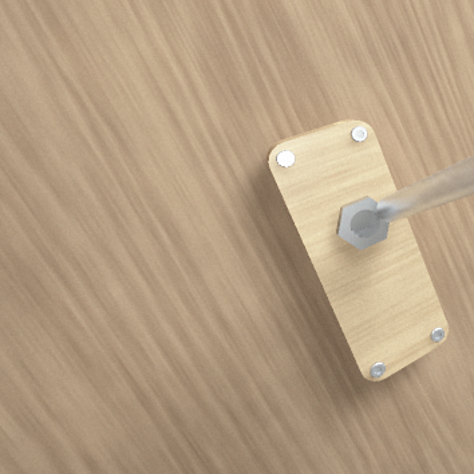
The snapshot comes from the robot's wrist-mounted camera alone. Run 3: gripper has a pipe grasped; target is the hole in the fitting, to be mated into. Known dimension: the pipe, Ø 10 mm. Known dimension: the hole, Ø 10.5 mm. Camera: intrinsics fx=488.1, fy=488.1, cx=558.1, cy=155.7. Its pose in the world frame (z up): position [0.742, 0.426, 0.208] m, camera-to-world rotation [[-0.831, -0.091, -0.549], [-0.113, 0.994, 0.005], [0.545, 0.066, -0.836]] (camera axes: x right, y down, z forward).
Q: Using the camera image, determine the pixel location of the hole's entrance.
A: (365, 223)

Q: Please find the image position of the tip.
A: (390, 208)

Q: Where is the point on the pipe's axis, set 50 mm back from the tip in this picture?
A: (449, 184)

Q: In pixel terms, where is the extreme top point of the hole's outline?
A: (365, 209)

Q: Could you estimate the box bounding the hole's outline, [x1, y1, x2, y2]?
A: [350, 209, 380, 237]

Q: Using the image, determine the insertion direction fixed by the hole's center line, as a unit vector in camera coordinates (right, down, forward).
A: [-0.54, -0.07, 0.84]

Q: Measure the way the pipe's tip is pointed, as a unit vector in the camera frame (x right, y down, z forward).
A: [-0.61, 0.22, 0.76]

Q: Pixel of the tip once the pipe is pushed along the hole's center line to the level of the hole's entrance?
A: (389, 208)

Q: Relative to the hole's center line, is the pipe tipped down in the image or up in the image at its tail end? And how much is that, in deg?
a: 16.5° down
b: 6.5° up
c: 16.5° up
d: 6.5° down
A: c

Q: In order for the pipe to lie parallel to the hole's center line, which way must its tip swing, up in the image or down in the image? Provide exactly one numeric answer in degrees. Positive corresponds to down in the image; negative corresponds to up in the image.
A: -16.5

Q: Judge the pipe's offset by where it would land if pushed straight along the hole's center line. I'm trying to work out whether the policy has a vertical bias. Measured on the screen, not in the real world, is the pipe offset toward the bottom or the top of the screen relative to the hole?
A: Top

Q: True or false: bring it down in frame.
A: True

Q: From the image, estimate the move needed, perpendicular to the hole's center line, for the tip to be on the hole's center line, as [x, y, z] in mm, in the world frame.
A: [7.9, 6.0, 0.0]

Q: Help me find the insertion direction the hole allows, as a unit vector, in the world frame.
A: [0.00, 0.00, -1.00]

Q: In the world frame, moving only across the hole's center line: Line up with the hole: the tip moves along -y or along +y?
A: +y

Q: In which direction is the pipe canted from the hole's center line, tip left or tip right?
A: left

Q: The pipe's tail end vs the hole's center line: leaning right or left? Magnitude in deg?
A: right, 6.5°

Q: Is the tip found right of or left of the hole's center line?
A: right

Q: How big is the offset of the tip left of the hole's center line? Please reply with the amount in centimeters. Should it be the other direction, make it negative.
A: -0.86
